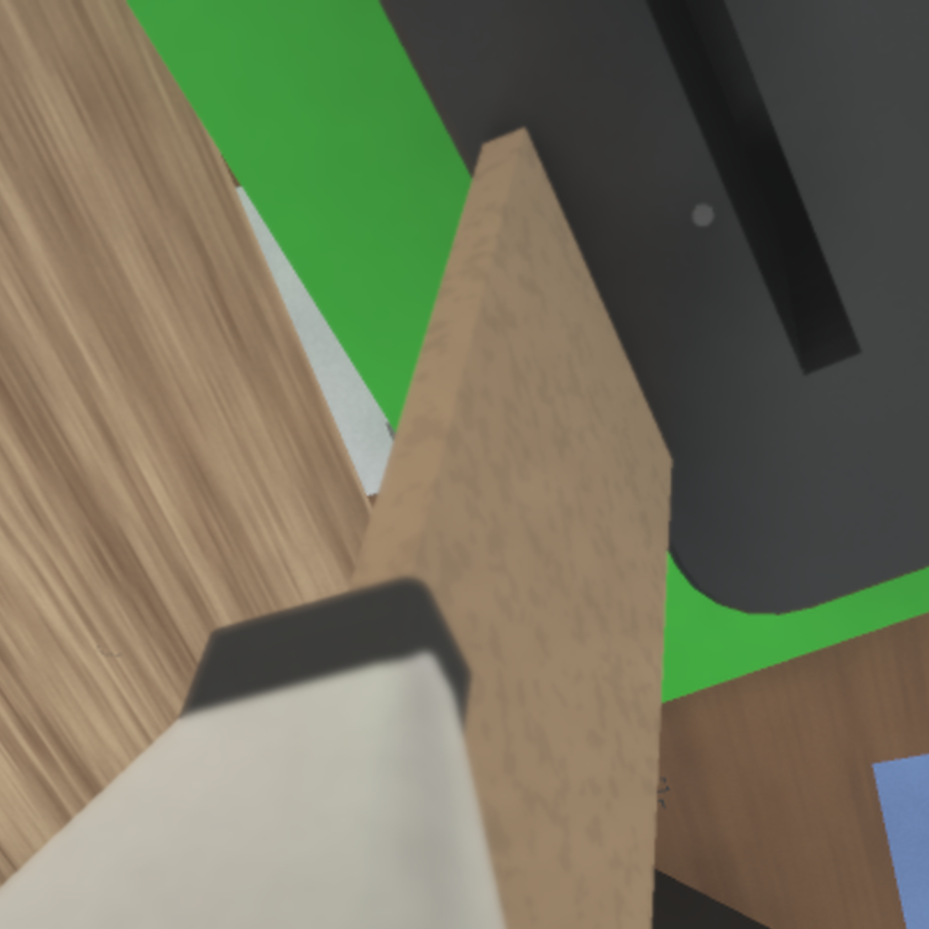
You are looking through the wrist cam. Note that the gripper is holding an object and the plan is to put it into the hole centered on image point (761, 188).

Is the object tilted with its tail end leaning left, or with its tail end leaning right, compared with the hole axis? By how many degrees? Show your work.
Tip at (584, 312)
50 mm back along its center line: (538, 635)
If it were straight, that would be at (562, 612)
The difference has a component of 26.4 px left
At about 13.64 px/mm, that's 26.4 / 13.64 = 1.9 mm
Its tail end leans asin(1.9 / 50) = 2° that way, so its tip points right
Final answer: 2° left
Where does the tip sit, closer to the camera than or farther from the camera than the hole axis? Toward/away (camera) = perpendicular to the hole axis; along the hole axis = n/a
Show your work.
Tip at (584, 312), hole at (761, 188)
Gap along the axis ≈ 0.7 mm
Pushed straight in, it lands at (584, 309)
Its miss has a component of 110.5 px farther from the camera
Scale that way ≈ 10.02 px/mm
Offset = 110.5 / 10.02 = 11.0 mm
Final answer: Farther
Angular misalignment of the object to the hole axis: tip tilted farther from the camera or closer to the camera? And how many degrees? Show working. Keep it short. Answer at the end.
If it were straight, the object would be seen about 25° from end-on
It's seen about 28° from end-on
Its tail end leans 28 - 25 = 3° farther from the camera, so its tip points closer to the camera
Final answer: 3° closer
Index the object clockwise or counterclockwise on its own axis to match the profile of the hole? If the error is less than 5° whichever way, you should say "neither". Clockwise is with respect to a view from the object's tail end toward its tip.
neither
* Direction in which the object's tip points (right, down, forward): [0.08, -0.67, 0.74]
